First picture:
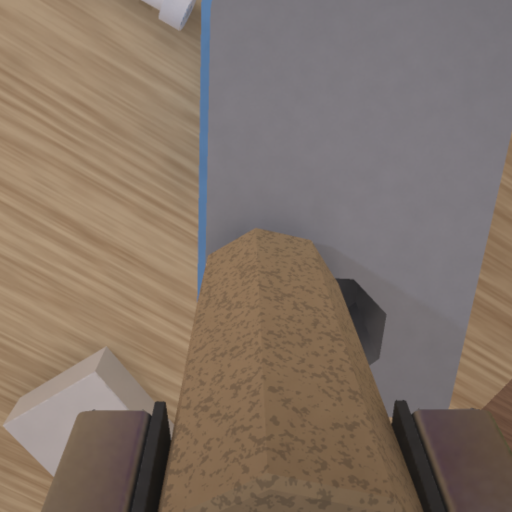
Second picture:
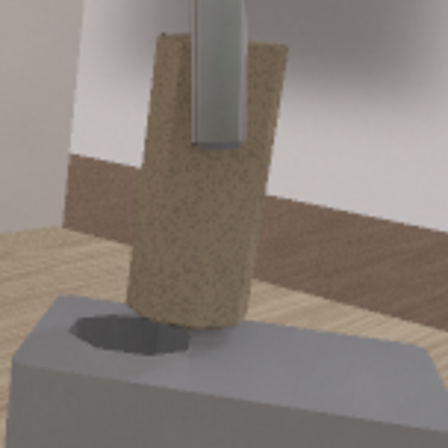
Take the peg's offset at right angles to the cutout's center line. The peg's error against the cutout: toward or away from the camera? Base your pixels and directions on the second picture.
Away

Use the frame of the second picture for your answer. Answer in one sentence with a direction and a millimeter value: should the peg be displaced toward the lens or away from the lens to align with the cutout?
It should be displaced 10 mm toward the lens.

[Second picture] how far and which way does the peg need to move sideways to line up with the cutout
11 mm left

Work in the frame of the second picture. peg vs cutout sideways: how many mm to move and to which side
11 mm, left

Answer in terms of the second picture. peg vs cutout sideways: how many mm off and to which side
11 mm, right
